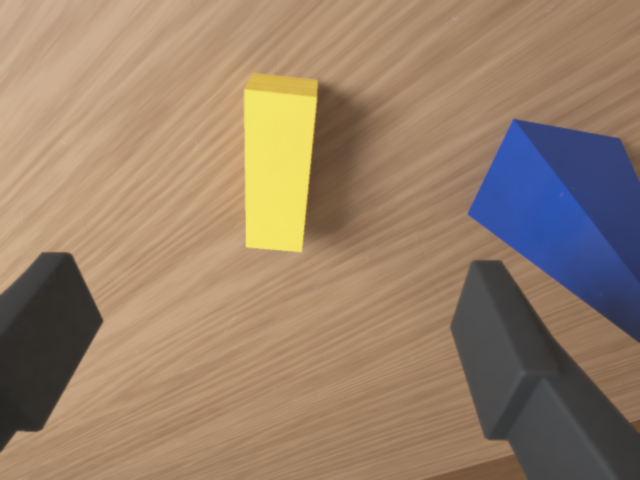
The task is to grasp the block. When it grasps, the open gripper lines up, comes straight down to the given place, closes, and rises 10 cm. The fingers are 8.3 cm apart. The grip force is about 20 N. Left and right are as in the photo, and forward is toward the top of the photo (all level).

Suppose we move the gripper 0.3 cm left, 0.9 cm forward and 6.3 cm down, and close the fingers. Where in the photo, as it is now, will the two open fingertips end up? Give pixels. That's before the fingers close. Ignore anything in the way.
[159, 135] and [405, 139]

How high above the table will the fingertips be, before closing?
2.3 cm

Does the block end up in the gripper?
No.

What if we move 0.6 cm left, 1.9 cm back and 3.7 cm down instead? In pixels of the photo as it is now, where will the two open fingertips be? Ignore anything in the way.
[144, 248] and [398, 253]

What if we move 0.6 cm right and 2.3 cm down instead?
[152, 227] and [458, 233]
